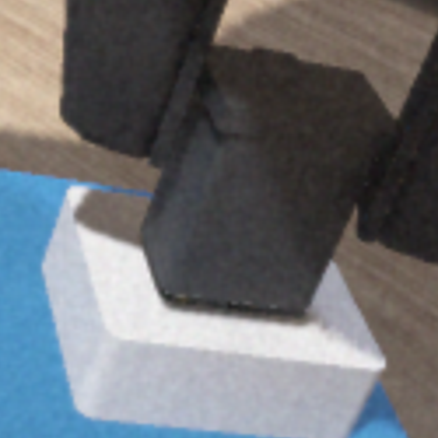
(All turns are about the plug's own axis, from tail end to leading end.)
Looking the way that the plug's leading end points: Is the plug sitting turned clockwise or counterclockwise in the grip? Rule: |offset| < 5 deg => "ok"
counterclockwise
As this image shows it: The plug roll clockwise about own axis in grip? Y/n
no
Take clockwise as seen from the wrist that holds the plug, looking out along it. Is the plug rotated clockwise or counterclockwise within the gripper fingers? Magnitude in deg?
counterclockwise, 20.9 deg
